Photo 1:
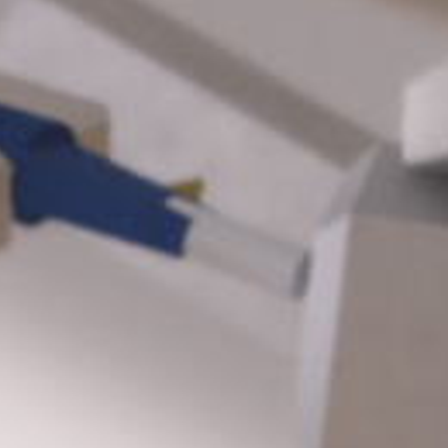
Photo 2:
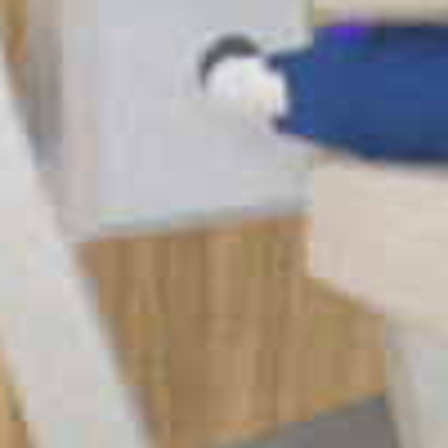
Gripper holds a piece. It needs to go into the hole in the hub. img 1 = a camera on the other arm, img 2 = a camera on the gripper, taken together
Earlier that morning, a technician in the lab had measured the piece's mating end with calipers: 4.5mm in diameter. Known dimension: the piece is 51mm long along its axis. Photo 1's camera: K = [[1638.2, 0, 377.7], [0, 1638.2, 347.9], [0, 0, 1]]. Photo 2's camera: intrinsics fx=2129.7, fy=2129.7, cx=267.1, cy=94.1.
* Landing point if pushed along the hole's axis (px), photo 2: (229, 82)
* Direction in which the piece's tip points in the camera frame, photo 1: [0.89, 0.36, -0.30]
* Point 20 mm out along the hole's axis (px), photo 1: (75, 238)
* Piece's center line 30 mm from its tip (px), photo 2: (429, 94)
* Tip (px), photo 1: (304, 276)
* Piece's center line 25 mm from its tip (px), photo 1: (43, 174)

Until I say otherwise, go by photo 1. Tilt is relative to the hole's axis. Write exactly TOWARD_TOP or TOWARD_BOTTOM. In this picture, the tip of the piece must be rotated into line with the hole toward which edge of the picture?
TOWARD_TOP
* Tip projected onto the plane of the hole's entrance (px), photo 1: (320, 278)
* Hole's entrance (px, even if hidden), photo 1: (322, 273)
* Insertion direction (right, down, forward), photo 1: [0.99, 0.14, -0.03]
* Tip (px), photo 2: (234, 88)
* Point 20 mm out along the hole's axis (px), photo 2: (317, 170)
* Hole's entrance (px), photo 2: (231, 67)
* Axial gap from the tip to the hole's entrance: 1 mm

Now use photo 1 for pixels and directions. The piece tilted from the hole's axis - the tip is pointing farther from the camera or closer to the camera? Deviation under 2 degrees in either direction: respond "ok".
Closer

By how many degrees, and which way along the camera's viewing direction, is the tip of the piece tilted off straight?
17° toward the camera

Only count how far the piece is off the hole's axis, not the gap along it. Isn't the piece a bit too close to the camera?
Yes

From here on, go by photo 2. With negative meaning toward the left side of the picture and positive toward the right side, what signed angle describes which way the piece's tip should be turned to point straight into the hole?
+8°

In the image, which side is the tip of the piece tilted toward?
Left
